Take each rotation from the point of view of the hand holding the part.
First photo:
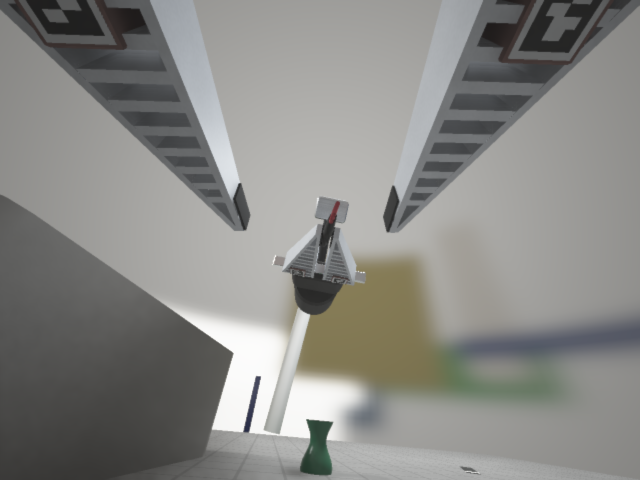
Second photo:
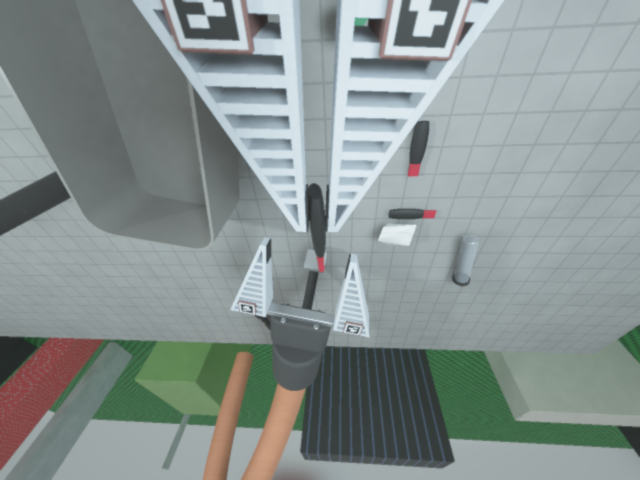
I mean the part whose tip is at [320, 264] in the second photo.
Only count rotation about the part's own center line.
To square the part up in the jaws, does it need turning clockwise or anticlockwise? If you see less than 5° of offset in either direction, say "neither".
Clockwise
